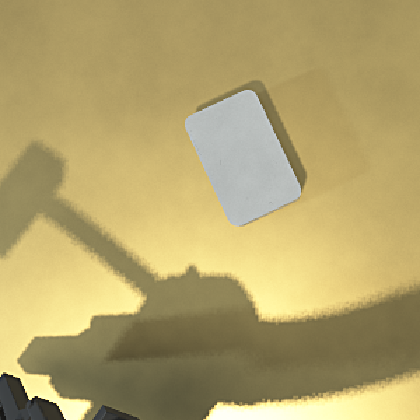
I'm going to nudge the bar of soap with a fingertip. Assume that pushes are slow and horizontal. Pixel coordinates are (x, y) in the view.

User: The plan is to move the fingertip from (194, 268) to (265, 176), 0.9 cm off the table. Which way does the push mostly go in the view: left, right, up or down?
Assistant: up

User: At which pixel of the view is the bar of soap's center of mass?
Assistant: (243, 159)

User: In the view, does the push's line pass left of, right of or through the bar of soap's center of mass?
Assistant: Right of it

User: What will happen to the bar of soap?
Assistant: It slides, and turns counterclockwise by about 35° (seen from above).
